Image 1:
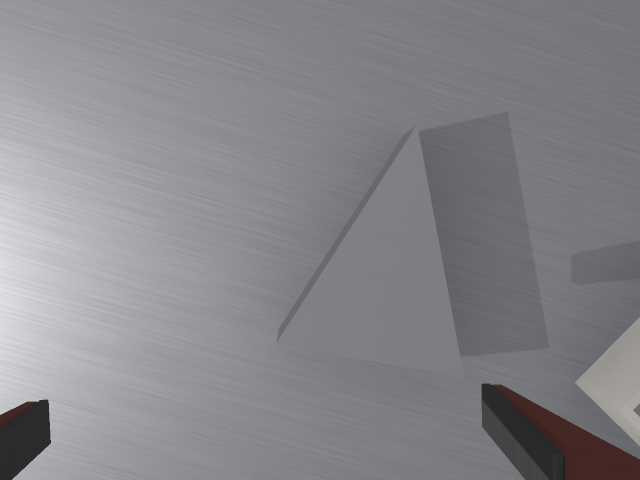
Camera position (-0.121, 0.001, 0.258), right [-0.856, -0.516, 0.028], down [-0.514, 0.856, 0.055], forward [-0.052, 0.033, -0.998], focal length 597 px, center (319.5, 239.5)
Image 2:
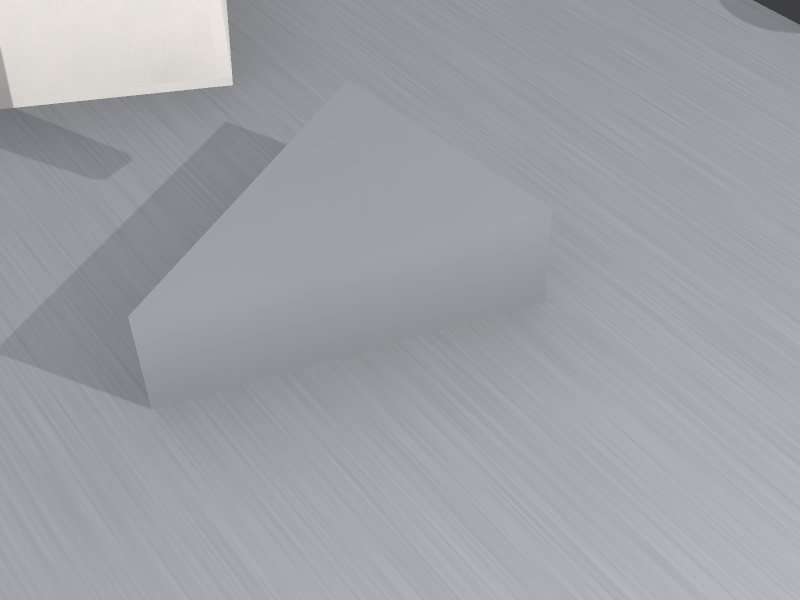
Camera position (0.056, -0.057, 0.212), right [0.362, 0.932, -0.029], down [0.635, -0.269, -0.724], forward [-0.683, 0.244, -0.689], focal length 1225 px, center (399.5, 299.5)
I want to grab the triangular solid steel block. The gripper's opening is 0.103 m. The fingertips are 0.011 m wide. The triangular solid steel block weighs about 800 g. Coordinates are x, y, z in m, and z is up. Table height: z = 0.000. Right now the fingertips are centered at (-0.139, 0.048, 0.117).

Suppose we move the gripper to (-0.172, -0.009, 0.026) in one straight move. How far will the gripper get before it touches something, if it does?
All the way
